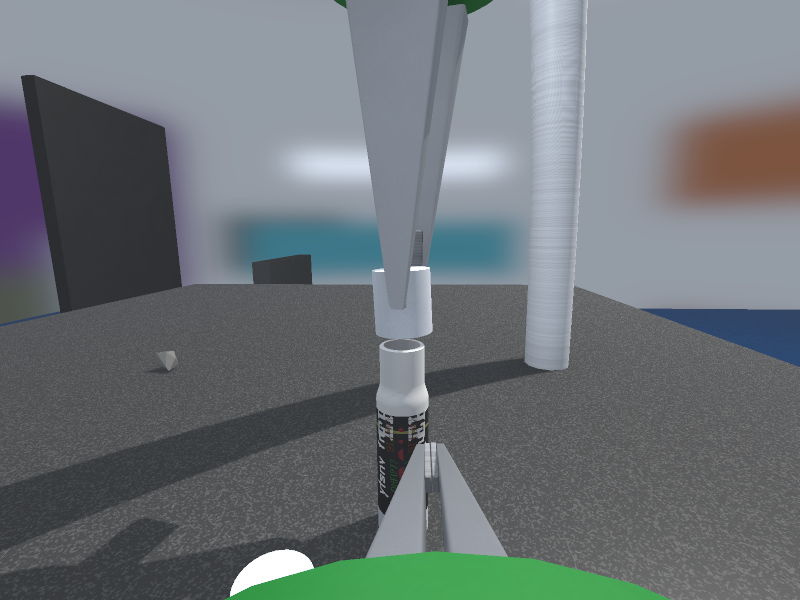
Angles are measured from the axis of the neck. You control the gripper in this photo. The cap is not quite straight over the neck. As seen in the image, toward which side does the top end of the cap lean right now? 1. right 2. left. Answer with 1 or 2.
2

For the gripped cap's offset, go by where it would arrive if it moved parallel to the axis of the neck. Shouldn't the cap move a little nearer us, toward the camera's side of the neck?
Yes

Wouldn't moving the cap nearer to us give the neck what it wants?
Yes

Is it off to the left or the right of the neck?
right

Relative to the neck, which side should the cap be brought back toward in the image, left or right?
Left

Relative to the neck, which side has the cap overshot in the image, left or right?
Right
